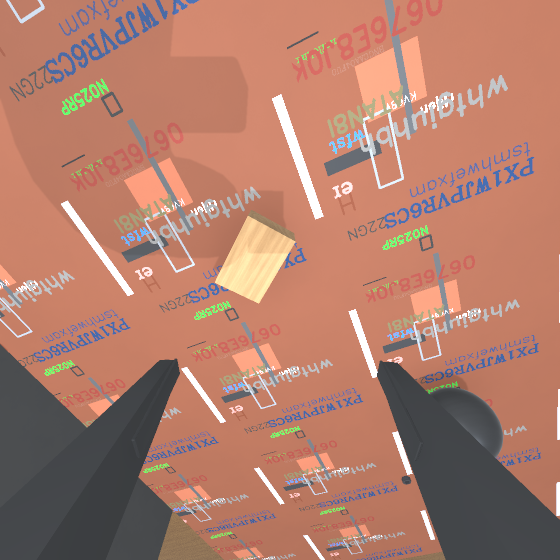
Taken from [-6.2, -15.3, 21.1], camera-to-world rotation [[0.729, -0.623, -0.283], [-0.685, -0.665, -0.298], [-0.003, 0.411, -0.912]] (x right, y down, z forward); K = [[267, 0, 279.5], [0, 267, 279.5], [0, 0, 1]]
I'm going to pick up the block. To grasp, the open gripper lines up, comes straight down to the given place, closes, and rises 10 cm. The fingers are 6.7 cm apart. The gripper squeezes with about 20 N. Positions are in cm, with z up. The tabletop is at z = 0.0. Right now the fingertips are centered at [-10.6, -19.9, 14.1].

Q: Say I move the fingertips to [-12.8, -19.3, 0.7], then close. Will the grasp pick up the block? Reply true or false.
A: true

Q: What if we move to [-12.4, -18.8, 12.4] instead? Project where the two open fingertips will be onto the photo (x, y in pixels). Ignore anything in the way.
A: [144, 345] and [311, 347]

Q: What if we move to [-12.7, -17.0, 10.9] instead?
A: [123, 302] and [277, 304]

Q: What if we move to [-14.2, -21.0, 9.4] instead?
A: [184, 353] and [307, 354]

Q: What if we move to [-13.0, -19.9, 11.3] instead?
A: [167, 351] and [314, 352]

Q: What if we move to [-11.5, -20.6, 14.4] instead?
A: [176, 399] and [370, 401]

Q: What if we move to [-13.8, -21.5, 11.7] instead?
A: [181, 387] and [323, 388]

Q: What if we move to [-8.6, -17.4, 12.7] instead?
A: [172, 263] and [371, 265]

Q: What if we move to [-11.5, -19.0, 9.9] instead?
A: [182, 303] and [322, 305]
